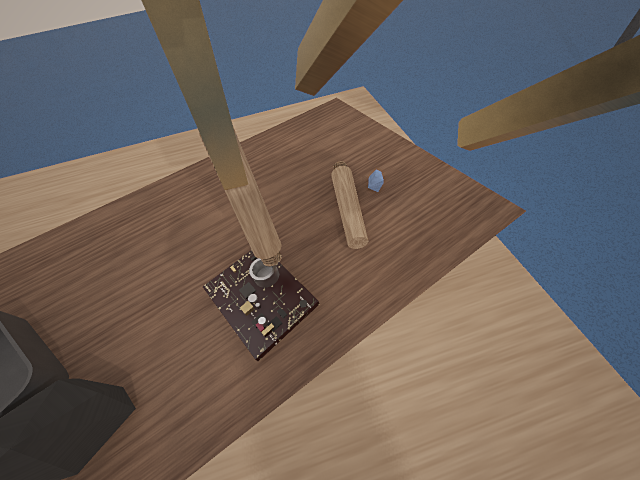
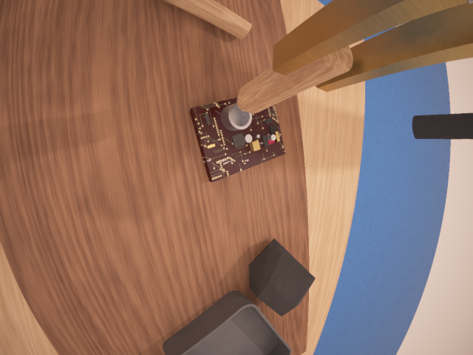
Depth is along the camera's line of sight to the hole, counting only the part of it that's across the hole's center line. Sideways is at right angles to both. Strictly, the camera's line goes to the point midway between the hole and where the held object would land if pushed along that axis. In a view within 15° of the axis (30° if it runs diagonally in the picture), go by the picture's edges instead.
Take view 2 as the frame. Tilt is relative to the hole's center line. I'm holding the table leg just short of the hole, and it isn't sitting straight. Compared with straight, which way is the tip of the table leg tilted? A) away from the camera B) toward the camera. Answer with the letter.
A
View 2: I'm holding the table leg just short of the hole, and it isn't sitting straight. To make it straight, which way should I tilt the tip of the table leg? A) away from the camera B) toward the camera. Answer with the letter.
B
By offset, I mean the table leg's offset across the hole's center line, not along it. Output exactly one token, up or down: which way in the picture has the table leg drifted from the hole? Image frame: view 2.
up
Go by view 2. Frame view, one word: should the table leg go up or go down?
down
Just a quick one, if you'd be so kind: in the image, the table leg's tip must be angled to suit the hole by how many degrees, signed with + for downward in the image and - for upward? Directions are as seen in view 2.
-5°
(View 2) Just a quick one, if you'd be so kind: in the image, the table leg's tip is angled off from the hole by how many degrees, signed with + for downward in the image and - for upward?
+5°
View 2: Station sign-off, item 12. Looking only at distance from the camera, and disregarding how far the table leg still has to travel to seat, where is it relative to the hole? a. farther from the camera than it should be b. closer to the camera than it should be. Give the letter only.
a
